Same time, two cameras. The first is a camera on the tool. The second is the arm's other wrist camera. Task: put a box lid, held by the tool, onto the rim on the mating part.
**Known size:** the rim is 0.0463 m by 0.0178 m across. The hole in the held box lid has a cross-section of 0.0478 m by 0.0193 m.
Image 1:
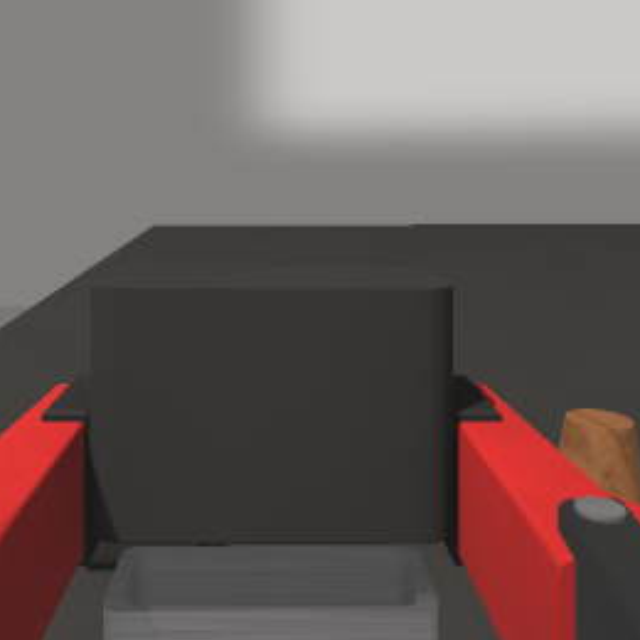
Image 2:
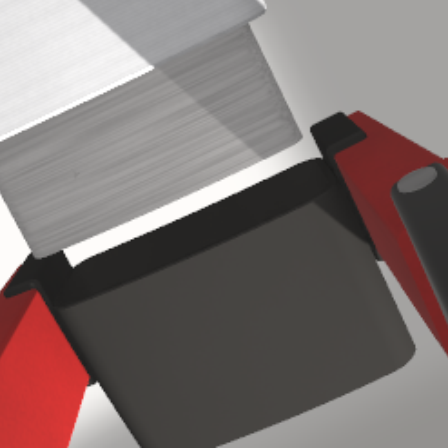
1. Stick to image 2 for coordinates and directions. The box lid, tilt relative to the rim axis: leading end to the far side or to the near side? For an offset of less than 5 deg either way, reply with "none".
none
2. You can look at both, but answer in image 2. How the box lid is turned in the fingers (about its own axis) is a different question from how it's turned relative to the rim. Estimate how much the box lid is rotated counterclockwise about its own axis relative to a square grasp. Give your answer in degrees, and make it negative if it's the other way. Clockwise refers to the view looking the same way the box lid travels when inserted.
0
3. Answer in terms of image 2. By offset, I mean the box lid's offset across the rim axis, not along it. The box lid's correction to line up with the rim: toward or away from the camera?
Toward
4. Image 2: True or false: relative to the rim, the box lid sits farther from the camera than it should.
True
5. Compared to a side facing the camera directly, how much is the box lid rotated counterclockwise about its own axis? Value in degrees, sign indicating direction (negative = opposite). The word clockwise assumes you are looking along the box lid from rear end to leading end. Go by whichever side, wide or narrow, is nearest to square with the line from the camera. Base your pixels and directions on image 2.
10
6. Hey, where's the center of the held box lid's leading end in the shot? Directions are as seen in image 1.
[271, 508]
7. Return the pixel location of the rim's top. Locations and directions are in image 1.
[270, 576]
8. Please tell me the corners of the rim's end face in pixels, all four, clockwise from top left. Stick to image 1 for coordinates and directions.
[124, 545], [417, 546], [442, 611], [98, 611]
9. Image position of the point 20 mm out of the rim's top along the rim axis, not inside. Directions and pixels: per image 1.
[270, 439]
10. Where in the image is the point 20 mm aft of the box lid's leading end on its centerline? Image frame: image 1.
[271, 374]
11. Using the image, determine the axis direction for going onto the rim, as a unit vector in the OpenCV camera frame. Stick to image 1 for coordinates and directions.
[0.00, 1.00, 0.00]
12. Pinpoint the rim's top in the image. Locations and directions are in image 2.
[167, 189]
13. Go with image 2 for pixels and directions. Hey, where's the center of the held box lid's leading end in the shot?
[191, 232]
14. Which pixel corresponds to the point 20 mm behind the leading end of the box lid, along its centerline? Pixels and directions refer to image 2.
[242, 326]
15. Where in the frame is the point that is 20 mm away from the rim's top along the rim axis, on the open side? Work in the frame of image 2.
[221, 290]
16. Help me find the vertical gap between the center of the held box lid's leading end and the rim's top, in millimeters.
9
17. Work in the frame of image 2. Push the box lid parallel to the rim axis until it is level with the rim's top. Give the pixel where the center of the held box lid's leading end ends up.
[167, 186]
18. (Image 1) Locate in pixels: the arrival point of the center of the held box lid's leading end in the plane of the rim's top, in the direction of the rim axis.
[271, 568]
